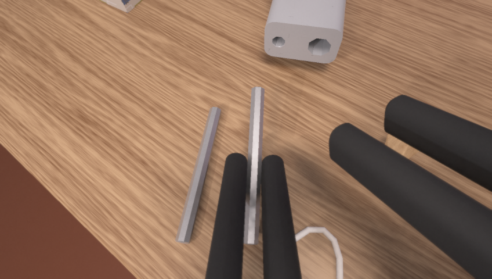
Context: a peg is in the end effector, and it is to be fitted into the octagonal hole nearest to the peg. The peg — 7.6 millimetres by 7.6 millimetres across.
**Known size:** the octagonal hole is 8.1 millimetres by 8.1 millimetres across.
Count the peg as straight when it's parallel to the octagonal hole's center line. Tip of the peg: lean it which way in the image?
Right
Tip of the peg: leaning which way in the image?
Left
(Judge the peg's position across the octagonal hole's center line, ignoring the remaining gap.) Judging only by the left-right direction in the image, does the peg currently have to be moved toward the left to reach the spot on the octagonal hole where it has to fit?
No
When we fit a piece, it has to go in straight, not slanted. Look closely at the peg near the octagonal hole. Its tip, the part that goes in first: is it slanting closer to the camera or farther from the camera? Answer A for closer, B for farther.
A
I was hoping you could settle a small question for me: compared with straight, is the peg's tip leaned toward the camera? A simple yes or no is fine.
Yes
